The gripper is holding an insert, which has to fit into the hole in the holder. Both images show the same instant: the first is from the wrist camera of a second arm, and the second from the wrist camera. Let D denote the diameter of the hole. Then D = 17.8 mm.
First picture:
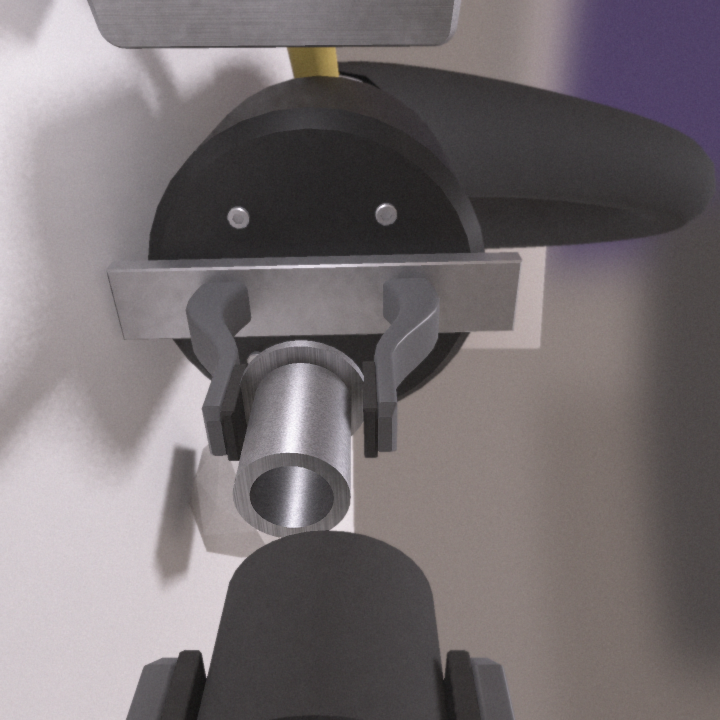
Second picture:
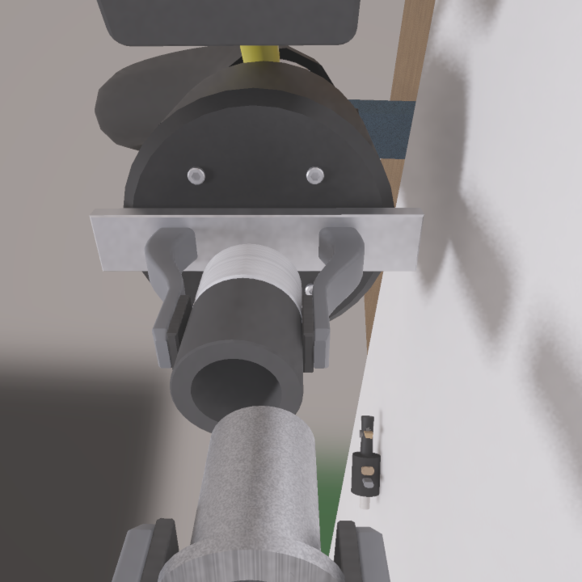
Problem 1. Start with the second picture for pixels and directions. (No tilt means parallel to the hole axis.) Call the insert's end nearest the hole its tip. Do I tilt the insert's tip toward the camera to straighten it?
Yes.

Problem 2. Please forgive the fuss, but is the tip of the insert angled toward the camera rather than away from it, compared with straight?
No

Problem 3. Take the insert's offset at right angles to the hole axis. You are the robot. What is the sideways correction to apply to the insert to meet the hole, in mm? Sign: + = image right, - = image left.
-5.7 mm

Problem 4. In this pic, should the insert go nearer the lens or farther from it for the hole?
Farther

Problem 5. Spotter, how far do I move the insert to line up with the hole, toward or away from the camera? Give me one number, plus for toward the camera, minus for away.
-4.5 mm

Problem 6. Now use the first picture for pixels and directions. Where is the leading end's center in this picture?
(291, 498)

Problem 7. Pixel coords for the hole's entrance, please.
(330, 604)

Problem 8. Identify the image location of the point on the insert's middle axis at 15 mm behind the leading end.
(299, 433)

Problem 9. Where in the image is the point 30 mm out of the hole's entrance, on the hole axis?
(337, 458)

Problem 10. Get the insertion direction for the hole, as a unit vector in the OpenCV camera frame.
[0.00, 0.48, -0.88]

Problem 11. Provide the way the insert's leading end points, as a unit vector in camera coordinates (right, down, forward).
[0.01, 0.53, -0.85]

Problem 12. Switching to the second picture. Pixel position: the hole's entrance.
(236, 393)

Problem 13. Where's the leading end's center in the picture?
(262, 445)

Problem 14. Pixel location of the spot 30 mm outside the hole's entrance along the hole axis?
(215, 541)

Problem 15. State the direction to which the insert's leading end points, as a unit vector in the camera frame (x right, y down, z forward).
[0.00, -0.49, 0.87]

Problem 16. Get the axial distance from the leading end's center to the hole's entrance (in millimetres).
15.8

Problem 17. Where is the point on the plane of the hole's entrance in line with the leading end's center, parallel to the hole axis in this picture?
(267, 379)

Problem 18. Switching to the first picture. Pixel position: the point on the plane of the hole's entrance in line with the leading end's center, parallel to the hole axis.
(279, 584)
